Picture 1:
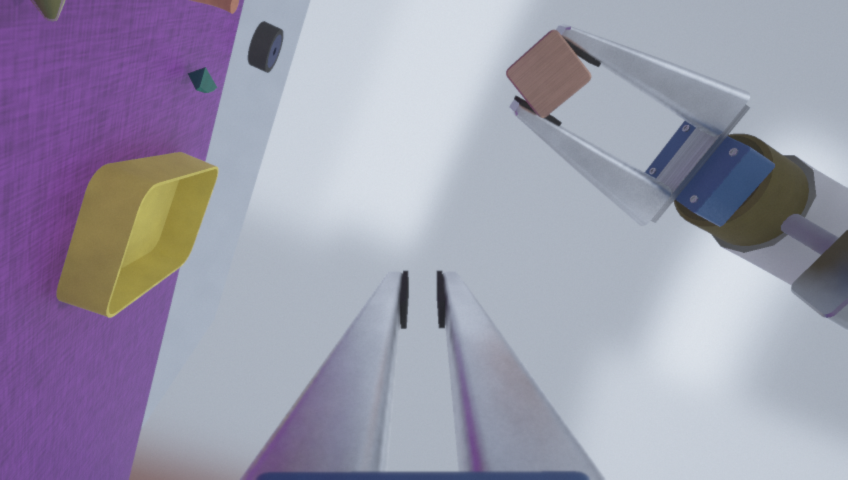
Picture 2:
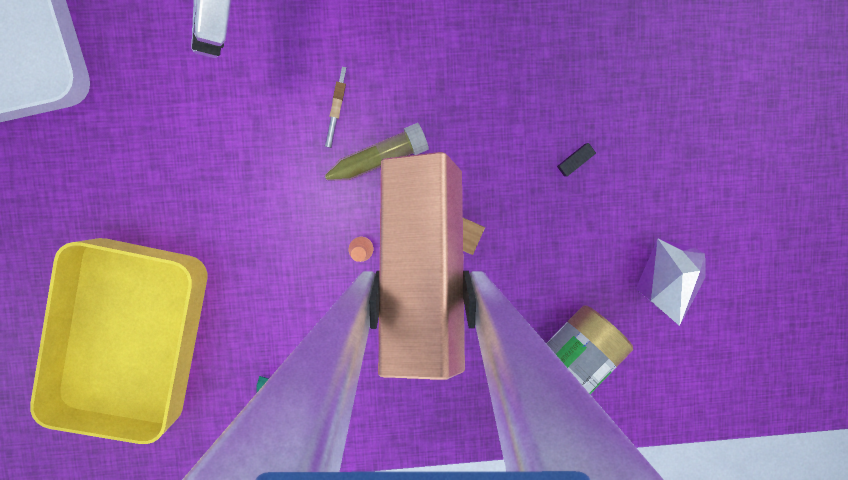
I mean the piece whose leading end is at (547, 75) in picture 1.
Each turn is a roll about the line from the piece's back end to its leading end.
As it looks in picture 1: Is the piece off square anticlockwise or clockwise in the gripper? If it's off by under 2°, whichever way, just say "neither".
clockwise

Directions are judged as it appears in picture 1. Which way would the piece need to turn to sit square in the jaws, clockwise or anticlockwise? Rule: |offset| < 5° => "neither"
anticlockwise

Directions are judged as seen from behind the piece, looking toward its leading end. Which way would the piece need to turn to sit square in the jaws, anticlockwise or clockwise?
clockwise

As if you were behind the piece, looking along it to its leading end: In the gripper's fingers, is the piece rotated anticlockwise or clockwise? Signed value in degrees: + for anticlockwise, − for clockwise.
19

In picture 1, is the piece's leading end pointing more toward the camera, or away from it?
toward
